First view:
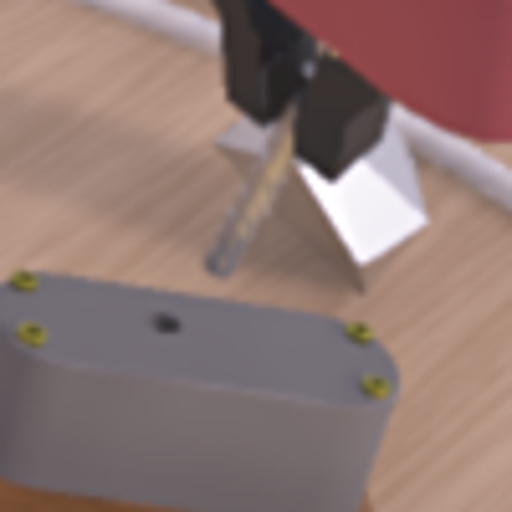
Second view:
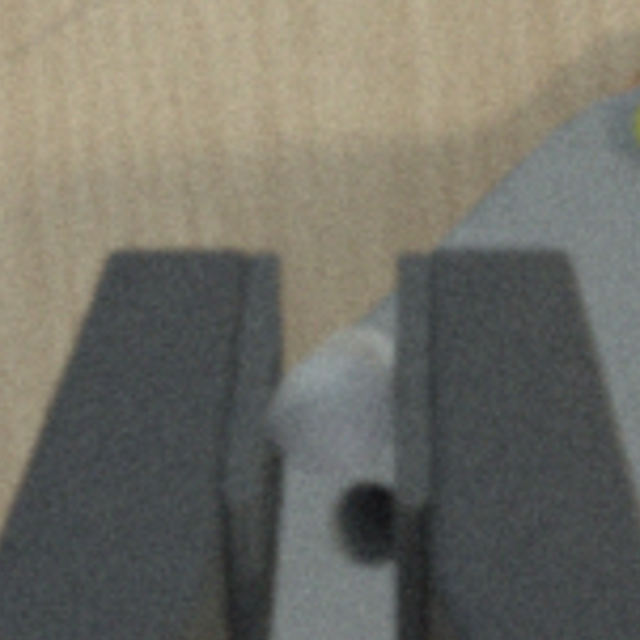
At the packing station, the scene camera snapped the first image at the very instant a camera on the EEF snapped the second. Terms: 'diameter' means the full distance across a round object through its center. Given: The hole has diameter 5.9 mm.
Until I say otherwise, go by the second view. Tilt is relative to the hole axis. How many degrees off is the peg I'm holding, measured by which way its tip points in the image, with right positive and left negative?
-10°
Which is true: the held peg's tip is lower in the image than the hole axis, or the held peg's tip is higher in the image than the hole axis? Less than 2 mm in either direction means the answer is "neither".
higher
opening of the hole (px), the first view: (163, 323)
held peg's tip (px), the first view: (217, 266)
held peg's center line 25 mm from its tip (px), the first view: (280, 149)
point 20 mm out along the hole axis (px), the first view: (195, 217)
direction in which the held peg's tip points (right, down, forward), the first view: [-0.34, 0.76, 0.55]
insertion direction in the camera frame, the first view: [-0.22, 0.86, 0.47]
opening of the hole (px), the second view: (369, 524)
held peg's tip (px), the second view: (356, 370)
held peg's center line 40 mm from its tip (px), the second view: (333, 415)
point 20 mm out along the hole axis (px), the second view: (301, 566)
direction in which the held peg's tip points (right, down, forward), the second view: [0.00, 0.07, 1.00]
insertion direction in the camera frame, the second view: [0.18, 0.07, 0.98]
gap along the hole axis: 7.4 mm
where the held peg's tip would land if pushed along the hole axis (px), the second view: (378, 365)
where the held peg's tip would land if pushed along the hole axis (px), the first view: (205, 304)
